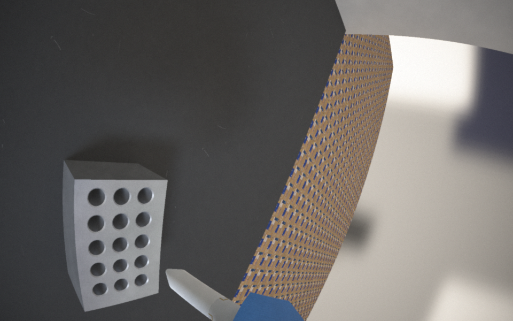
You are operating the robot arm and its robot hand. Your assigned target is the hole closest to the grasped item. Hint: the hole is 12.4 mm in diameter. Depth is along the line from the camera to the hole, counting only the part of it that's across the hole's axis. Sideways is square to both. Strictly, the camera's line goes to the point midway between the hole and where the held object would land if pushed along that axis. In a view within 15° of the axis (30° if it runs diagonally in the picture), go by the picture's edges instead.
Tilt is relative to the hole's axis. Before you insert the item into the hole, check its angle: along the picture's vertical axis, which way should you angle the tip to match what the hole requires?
Up
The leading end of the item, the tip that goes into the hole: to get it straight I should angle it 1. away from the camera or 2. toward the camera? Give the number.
2
